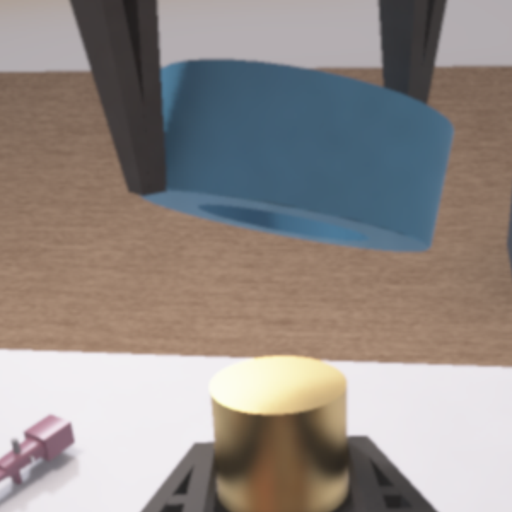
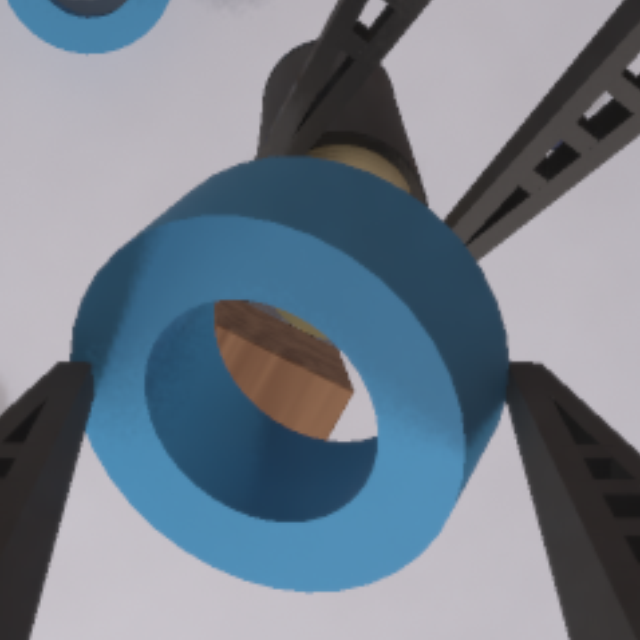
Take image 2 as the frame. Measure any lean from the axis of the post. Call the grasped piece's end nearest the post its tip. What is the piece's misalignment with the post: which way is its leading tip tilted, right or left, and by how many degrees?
Right, 23 degrees
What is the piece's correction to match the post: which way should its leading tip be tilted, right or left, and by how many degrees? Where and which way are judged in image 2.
Left, 23 degrees
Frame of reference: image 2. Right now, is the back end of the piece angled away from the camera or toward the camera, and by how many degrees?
Away from the camera, 6 degrees
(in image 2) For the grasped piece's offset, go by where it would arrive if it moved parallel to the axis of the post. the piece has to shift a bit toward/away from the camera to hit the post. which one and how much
toward, 1.4 mm
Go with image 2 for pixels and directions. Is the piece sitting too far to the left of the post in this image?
Yes
